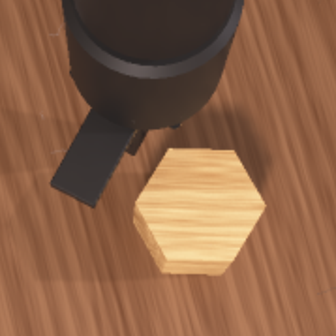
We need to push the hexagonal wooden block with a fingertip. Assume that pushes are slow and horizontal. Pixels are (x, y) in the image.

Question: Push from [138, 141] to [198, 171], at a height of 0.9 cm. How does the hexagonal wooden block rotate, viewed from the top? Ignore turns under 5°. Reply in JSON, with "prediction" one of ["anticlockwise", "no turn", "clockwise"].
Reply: {"prediction": "clockwise"}

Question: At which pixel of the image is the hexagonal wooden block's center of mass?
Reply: [196, 214]

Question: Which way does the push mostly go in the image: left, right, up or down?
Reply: right
